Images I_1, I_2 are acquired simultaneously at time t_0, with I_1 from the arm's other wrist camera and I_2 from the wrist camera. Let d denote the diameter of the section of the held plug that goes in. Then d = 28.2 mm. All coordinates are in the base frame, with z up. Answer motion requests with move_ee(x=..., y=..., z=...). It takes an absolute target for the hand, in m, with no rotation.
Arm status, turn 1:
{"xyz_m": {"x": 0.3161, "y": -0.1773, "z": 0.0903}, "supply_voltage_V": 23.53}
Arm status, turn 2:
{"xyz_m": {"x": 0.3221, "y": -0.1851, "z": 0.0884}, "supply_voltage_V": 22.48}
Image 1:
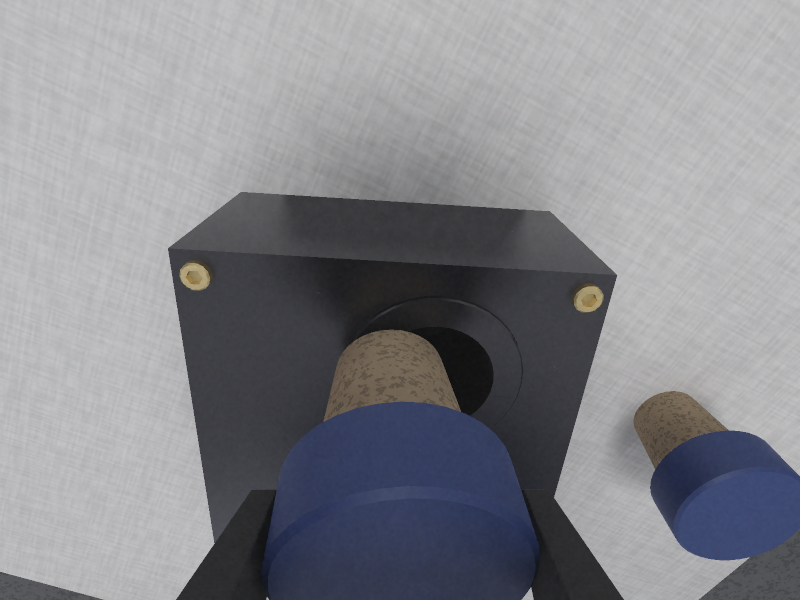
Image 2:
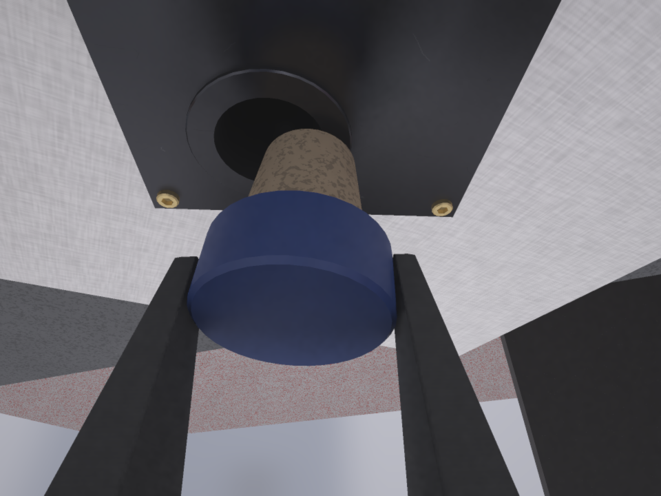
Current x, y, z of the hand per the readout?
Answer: {"x": 0.3221, "y": -0.1851, "z": 0.0884}
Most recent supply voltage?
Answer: 22.48 V
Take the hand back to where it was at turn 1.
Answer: move_ee(x=0.3161, y=-0.1773, z=0.0903)
